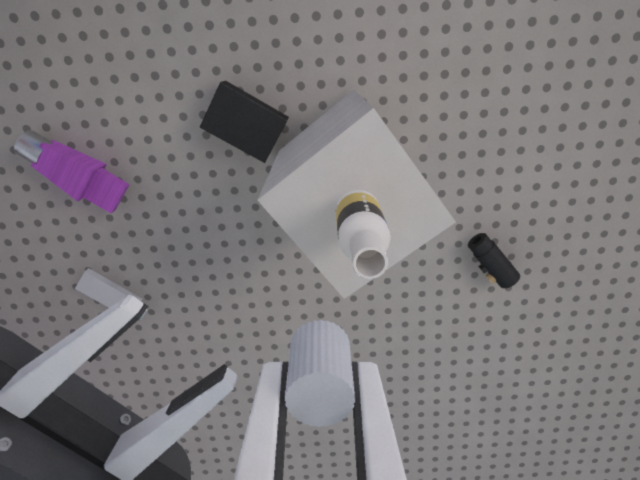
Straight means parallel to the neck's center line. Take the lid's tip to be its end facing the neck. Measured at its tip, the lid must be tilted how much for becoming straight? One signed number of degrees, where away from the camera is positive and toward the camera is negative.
+2°
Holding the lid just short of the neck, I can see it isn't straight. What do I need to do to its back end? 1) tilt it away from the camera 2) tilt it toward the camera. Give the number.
2
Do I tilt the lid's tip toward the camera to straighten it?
No.
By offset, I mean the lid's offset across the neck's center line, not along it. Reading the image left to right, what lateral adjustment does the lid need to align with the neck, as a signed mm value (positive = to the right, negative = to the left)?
+18 mm
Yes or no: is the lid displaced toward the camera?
No
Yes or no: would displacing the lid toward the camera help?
Yes
